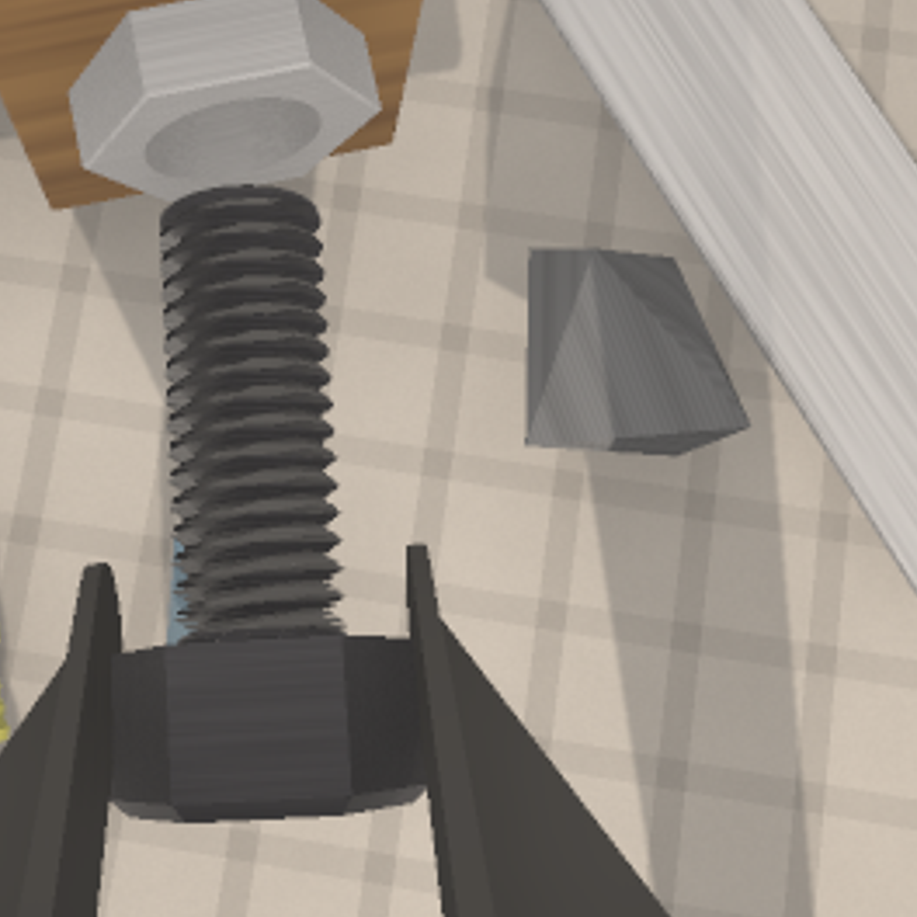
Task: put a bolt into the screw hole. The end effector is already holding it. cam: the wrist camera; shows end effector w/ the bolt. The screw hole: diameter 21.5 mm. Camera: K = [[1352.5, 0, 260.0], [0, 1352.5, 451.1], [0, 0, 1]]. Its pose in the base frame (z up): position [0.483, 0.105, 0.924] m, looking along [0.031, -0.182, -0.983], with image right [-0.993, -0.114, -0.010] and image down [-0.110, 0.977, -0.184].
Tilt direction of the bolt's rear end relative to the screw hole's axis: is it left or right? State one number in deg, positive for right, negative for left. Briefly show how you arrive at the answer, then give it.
Tip at [239, 214]
50 mm back along its center line: [261, 632]
If it were straight, that would be at [326, 624]
The difference has a component of 65.2 px left
At about 8.83 px/mm, that's 65.2 / 8.83 = 7.4 mm
Its rear end leans asin(7.4 / 50) = 9° that way, so its tip points right
Final answer: -9

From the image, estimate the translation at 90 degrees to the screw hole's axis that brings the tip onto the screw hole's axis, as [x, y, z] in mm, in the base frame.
[-0.9, -0.3, 3.6]

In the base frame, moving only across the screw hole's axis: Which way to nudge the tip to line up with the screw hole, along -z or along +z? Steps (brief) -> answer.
Move right ≈ 1.1 mm, along [-0.95, -0.31, 0.05]
Move farther from the camera ≈ -3.5 mm, along [-0.05, -0.02, -1.00]
z: 1.1 × 0.05 + -3.5 × -1.0 = 3.6 mm
Final answer: +z

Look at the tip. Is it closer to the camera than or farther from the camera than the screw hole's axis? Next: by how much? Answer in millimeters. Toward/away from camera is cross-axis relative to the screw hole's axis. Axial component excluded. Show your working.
Tip at [239, 214], screw hole at [233, 140]
Gap along the axis ≈ 7.8 mm
Pushed straight in, it lands at [226, 154]
Its miss has a component of 11.8 px farther from the camera
Scale that way ≈ 3.36 px/mm
Offset = 11.8 / 3.36 = 3.5 mm
Final answer: 3.5 mm farther

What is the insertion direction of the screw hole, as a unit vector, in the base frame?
[0.31, -0.95, 0.00]

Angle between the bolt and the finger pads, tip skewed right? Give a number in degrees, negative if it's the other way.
0

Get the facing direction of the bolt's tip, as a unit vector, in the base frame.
[0.17, -0.99, -0.01]

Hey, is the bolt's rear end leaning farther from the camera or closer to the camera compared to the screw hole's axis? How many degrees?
1° closer

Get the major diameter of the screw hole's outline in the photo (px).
180

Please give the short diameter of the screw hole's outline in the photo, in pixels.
73

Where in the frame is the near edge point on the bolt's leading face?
[232, 185]

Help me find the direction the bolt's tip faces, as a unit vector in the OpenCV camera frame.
[-0.05, -0.98, 0.19]

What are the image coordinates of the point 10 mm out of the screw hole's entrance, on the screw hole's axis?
[249, 219]

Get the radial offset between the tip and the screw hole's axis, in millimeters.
3.7
